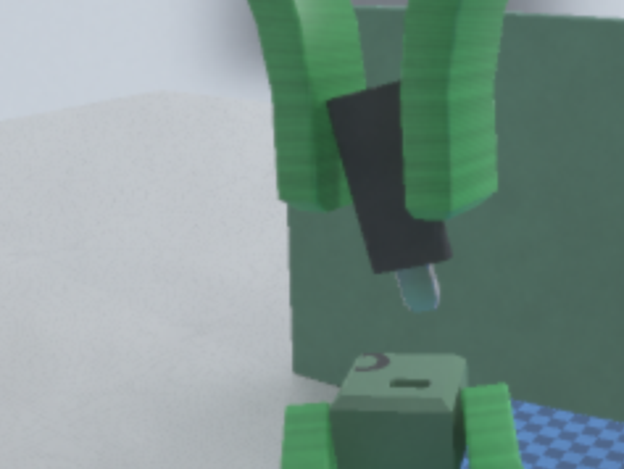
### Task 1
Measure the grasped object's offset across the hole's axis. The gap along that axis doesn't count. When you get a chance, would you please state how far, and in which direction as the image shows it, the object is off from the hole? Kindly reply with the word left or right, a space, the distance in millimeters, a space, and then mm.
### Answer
right 3.1 mm

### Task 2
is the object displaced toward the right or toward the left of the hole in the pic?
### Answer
toward the right

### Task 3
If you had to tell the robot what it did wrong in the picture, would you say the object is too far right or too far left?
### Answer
I'd say it's too far right.

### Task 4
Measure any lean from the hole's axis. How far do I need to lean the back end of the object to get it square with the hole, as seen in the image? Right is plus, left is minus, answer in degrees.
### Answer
12°

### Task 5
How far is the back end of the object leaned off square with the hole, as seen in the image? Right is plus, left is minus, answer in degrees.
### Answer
-12°

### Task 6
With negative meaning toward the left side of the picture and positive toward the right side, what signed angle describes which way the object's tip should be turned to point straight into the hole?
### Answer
-12°

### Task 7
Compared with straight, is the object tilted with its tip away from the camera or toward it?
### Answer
It's tilted with its tip toward the camera.

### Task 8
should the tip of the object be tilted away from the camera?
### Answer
yes

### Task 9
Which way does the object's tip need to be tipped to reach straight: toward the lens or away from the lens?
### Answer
Away from the lens, by 4°.
